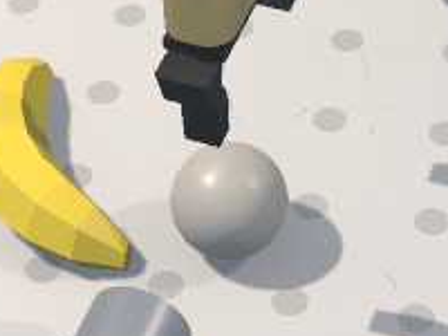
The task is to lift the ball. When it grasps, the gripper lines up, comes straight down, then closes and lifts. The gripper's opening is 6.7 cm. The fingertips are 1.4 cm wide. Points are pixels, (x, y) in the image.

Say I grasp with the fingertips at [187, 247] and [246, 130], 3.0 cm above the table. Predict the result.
It's held firmly, and lifts cleanly.
